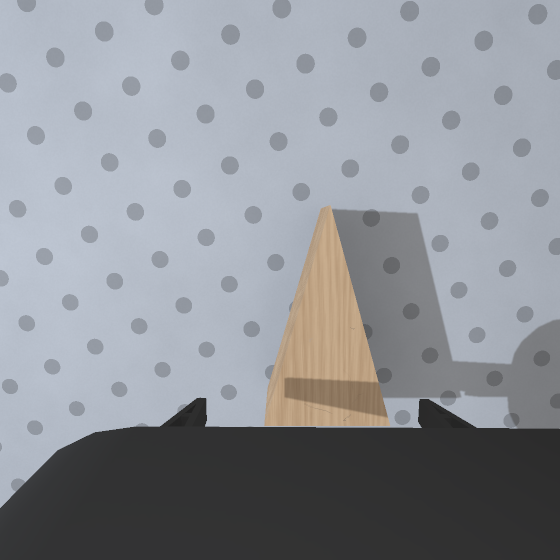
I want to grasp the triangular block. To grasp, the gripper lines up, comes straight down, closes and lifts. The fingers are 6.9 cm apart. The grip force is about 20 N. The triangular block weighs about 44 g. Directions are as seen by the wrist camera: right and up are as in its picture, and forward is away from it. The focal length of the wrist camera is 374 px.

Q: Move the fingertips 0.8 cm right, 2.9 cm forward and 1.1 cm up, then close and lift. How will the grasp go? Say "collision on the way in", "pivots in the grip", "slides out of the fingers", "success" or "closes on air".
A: success

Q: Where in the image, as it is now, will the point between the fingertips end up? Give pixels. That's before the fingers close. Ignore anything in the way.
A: [325, 356]
